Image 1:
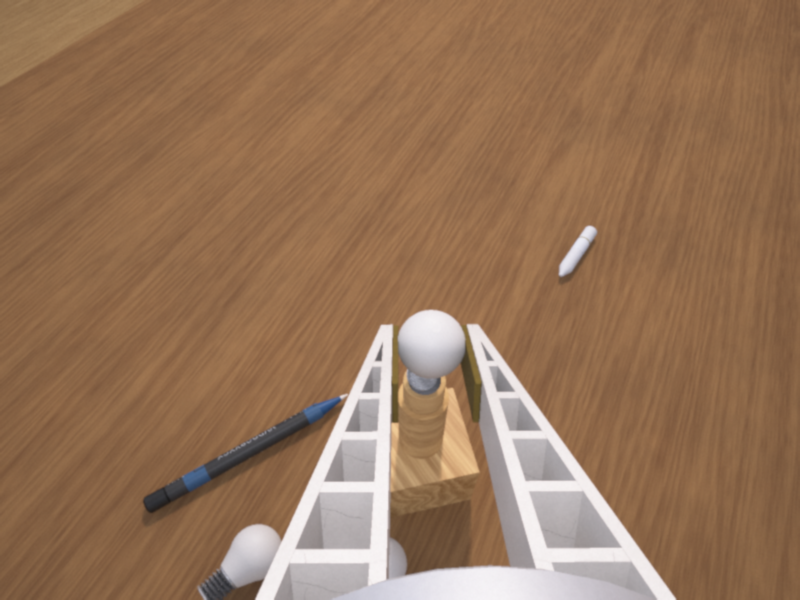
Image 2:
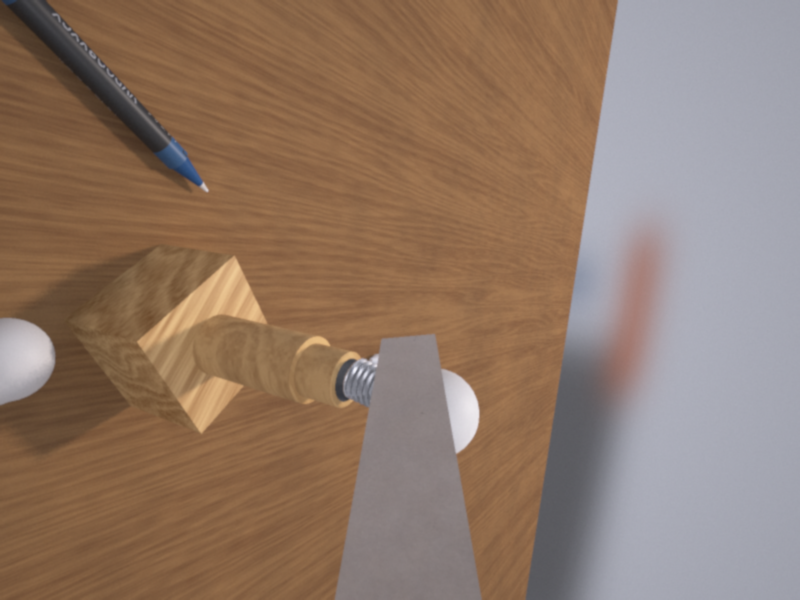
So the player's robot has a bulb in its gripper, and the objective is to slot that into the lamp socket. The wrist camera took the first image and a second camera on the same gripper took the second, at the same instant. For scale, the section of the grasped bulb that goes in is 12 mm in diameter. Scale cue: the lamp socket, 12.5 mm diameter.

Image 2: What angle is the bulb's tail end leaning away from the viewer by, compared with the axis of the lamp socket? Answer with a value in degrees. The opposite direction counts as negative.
0
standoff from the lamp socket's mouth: 2.4 mm
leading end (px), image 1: [421, 376]
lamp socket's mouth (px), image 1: [424, 380]
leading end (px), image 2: [355, 378]
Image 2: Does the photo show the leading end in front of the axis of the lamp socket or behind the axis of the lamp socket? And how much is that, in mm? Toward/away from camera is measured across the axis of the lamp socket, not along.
in front, 0.5 mm
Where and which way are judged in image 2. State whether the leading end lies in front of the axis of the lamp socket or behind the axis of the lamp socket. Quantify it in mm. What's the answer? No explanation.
in front, 0.5 mm
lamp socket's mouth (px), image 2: [348, 380]
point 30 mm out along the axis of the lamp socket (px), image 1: [427, 335]
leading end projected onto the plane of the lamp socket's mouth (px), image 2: [348, 376]
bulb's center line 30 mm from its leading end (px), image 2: [447, 419]
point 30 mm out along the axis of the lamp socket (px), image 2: [444, 406]
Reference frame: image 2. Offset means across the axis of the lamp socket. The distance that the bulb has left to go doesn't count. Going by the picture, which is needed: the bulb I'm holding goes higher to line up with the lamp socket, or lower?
lower
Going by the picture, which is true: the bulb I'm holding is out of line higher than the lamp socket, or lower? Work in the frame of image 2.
higher
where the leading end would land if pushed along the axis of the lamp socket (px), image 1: [421, 379]
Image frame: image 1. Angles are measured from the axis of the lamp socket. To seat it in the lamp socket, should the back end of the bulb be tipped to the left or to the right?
left
